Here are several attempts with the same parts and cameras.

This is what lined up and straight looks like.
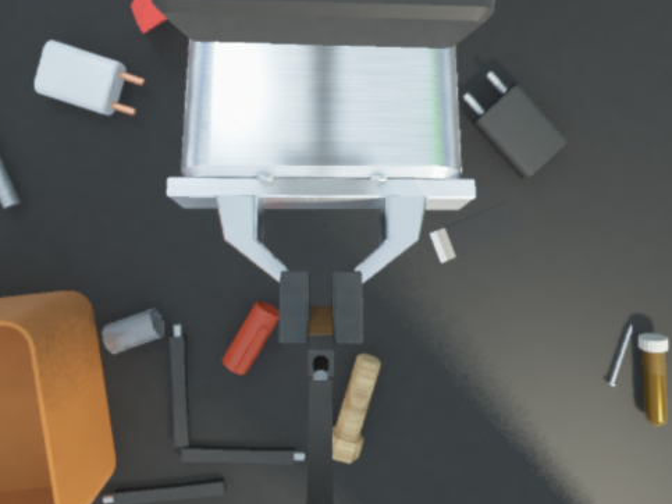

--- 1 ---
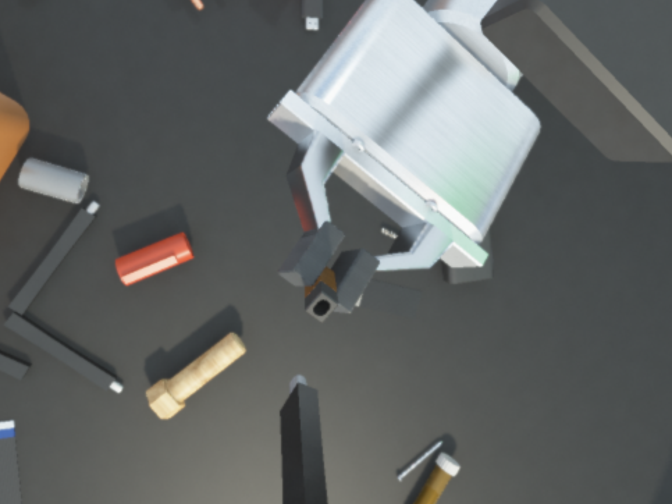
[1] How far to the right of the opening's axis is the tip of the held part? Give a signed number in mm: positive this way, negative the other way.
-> -7
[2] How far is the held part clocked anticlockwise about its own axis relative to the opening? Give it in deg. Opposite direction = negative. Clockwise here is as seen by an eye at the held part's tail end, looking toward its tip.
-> 10
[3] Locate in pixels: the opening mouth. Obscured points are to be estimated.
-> (321, 307)
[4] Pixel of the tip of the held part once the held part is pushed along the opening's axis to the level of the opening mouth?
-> (298, 332)
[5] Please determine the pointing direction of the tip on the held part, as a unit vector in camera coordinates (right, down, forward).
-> [-0.10, -0.31, 0.95]
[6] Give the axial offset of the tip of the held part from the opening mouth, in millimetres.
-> 25

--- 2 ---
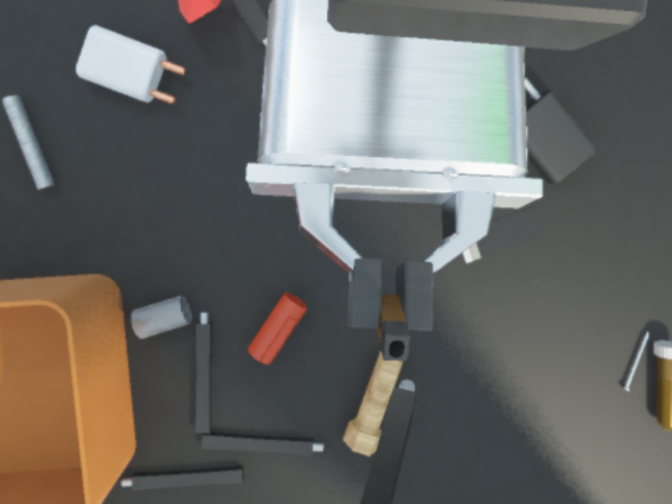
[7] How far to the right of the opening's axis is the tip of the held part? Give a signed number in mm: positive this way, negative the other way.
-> 0
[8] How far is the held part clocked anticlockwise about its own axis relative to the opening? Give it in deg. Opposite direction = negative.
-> -1
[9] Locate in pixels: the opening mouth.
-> (396, 349)
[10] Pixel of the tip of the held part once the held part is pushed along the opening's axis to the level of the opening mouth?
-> (399, 353)
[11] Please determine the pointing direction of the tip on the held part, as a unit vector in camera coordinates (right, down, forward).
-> [0.30, -0.31, 0.90]
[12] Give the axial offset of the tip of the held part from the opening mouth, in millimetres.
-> 15

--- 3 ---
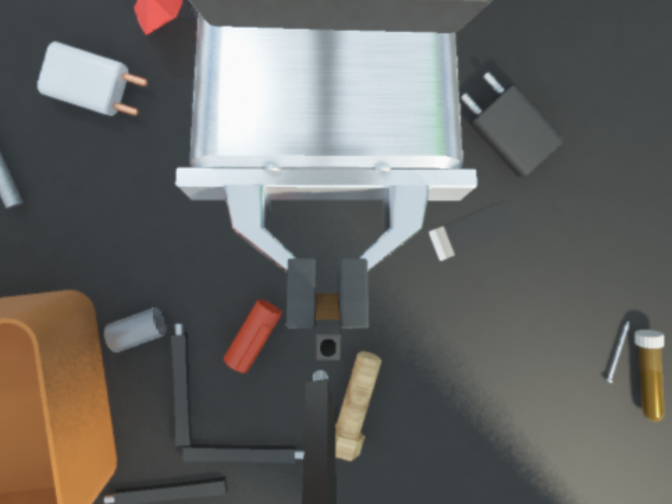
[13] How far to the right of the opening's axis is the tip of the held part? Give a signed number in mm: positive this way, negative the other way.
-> -2
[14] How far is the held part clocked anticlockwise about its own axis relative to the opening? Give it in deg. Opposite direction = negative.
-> 13
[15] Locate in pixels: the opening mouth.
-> (328, 347)
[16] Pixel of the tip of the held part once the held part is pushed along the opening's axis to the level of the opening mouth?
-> (320, 355)
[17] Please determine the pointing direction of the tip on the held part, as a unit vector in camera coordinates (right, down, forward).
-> [-0.01, -0.33, 0.94]
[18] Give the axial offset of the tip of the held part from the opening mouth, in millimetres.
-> 10

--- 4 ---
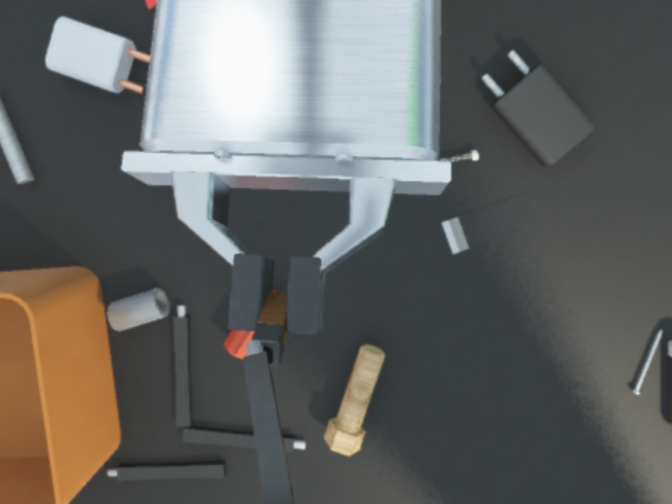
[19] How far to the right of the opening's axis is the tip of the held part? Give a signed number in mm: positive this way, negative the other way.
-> -3
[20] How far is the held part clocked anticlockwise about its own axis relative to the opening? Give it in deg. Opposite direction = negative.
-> 8
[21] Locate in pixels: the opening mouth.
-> (264, 355)
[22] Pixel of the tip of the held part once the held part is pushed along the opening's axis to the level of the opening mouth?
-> (255, 345)
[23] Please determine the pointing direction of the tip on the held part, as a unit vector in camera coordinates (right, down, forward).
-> [-0.24, -0.49, 0.84]
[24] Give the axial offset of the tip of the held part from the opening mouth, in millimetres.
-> 1

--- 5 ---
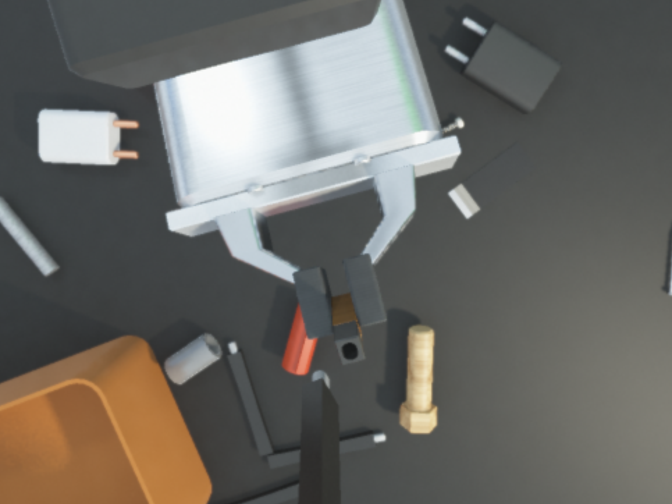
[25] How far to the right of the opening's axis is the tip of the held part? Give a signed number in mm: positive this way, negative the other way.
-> -8
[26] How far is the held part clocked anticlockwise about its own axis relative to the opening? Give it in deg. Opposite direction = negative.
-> 10
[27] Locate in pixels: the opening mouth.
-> (349, 351)
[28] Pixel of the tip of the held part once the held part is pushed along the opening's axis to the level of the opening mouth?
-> (320, 354)
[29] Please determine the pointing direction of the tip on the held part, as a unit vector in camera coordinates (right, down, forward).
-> [-0.01, -0.33, 0.94]
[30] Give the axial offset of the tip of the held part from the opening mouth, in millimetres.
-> 10

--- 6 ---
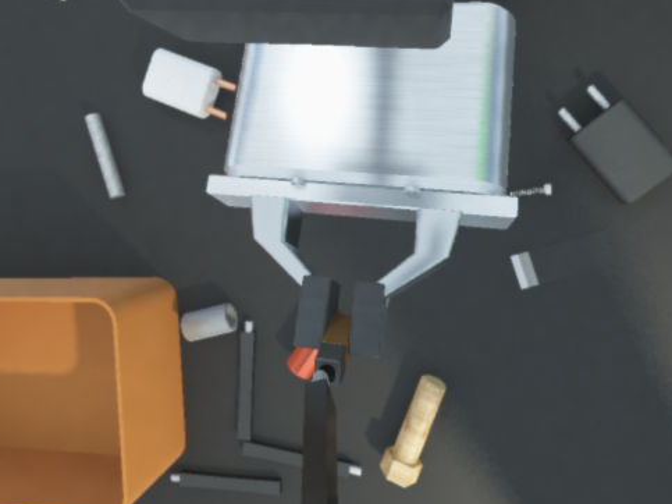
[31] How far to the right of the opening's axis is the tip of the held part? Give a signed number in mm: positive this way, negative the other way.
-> -1
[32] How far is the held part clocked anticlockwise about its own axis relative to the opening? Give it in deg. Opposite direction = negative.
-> 16
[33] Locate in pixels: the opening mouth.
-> (327, 373)
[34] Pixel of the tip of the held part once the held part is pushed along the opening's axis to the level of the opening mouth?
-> (323, 372)
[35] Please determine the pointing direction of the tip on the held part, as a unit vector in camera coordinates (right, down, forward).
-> [-0.01, -0.33, 0.94]
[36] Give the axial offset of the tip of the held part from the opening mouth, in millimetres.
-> 3
